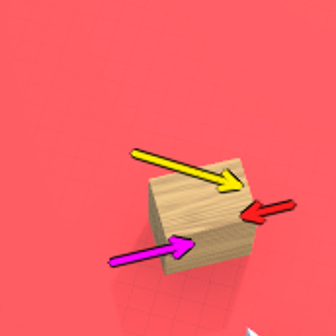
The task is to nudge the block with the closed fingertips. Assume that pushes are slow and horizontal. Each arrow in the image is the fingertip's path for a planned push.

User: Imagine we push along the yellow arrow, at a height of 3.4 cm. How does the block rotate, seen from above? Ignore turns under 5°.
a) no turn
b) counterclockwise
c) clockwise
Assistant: c
